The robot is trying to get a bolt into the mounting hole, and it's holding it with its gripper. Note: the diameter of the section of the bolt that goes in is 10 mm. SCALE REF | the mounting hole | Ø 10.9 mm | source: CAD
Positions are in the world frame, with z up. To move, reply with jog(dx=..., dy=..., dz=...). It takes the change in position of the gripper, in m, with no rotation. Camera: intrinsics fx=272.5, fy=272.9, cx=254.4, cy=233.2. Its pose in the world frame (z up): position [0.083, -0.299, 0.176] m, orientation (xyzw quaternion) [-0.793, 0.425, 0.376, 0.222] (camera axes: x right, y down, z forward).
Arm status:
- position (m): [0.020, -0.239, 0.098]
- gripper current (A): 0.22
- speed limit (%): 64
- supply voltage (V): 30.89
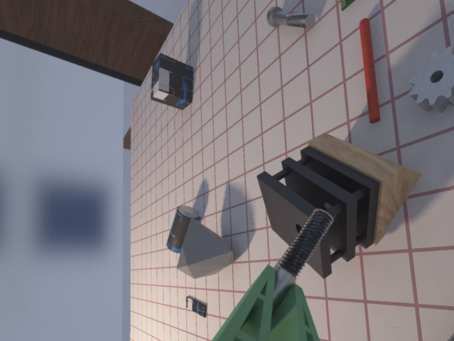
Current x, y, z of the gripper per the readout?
[0.020, -0.239, 0.098]

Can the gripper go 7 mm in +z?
jog(dx=0.000, dy=0.000, dz=0.007)
